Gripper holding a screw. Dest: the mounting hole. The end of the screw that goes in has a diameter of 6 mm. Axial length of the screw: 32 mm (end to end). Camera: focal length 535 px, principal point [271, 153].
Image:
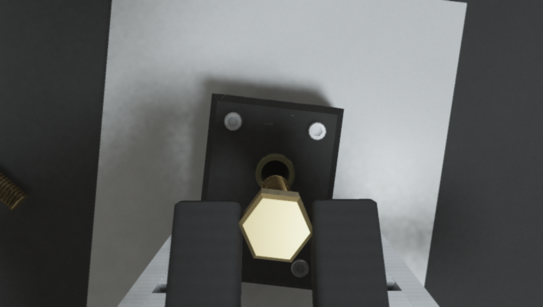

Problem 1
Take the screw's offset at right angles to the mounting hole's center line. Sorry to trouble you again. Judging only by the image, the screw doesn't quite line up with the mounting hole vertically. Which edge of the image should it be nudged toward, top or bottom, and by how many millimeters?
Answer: Top, 1.6 mm

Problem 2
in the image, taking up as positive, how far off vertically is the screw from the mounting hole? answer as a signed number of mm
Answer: -1.6 mm

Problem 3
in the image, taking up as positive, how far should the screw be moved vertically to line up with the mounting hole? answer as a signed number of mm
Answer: +1.6 mm
